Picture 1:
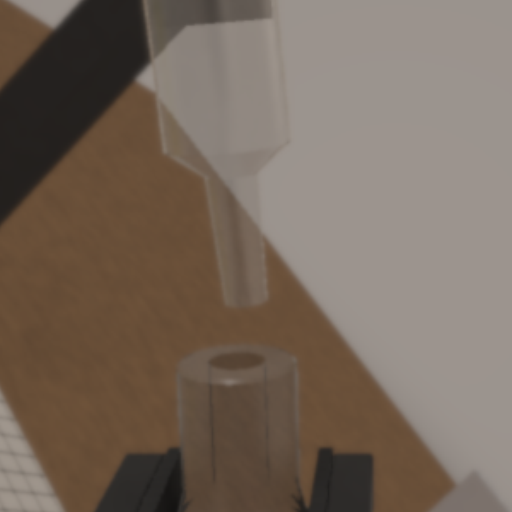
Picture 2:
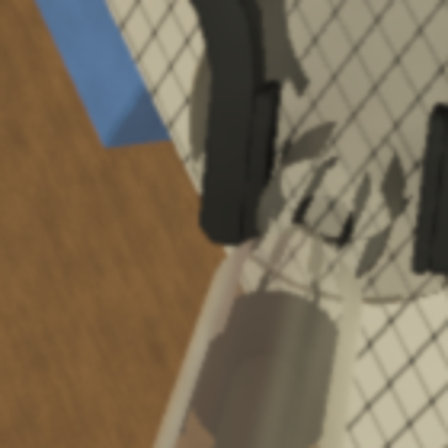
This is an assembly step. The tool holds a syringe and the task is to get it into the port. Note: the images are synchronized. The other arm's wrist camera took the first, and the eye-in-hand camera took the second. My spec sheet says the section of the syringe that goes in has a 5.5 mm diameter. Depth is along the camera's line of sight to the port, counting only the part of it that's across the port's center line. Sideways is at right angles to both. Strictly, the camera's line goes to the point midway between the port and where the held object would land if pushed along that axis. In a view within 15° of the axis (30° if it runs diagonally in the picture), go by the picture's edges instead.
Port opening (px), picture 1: (237,360)
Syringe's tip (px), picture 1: (246,301)
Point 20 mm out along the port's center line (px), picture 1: (230,176)
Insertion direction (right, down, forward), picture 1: [0.00, 0.97, 0.23]
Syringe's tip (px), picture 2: (300,246)
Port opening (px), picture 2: (322,224)
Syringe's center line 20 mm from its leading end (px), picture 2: (282,320)
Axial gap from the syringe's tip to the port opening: 6.5 mm
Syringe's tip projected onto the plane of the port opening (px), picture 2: (310,225)
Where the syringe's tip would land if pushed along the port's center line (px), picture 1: (248,360)
